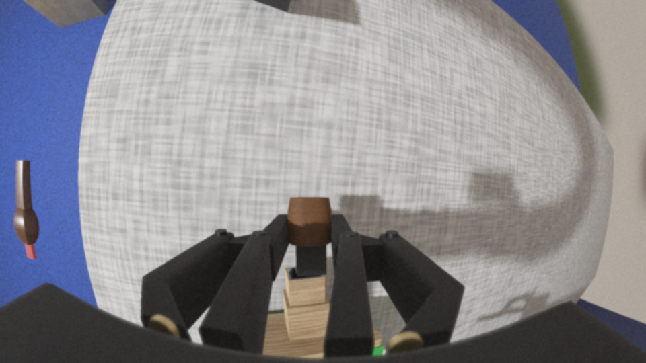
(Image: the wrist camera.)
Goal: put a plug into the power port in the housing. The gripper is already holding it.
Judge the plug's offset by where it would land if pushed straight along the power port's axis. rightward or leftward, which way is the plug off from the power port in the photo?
rightward
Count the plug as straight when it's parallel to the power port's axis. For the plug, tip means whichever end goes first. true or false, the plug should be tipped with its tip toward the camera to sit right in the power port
false
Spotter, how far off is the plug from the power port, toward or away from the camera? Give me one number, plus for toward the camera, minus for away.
+10.9 mm
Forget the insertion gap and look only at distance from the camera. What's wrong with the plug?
Too close to the camera.
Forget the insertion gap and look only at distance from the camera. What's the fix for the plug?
Move it away from the camera.
